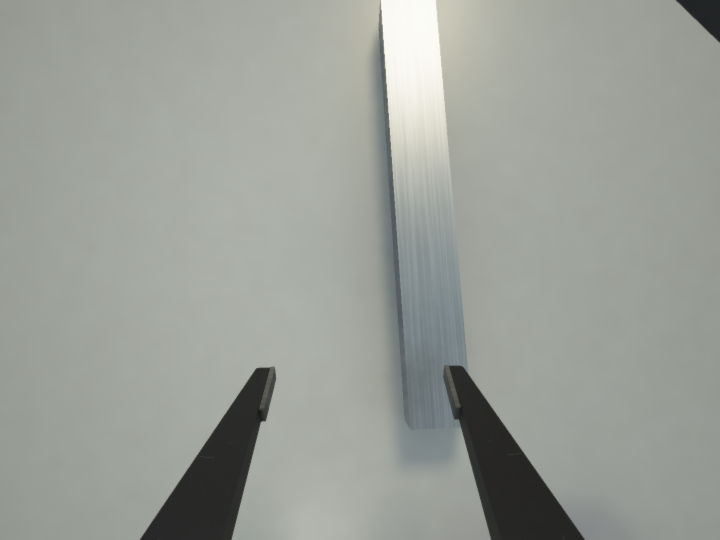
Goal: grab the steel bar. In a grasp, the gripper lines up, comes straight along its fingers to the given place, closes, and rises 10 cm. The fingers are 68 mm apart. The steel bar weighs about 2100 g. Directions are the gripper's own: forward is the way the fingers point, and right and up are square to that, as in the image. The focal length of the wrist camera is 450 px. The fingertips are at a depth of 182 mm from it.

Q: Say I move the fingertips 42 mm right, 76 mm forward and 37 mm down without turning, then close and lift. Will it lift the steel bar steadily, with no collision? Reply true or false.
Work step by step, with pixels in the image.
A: Open fingertips: [373, 339] and [487, 338]
Their height above the table: 11 mm
Way in: clear.
The fingers overlap it by 27 mm from their tips.
Width at the pads: 34 mm
Once gripped, the pads press on it head-on.
Weight: about 2100 g
Center of mass: [419, 201]
That's more twist than the pads can resist.
Answer: false

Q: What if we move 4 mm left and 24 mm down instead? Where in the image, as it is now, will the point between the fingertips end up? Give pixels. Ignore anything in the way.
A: [349, 415]

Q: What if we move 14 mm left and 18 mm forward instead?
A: [327, 345]

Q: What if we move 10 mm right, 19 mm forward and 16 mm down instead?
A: [380, 371]

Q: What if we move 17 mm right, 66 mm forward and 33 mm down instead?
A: [389, 343]

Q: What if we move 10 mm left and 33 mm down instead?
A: [337, 432]

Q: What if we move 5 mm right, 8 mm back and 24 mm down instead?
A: [371, 429]

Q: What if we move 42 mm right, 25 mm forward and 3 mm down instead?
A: [450, 341]

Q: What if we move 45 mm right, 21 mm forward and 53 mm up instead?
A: [471, 228]
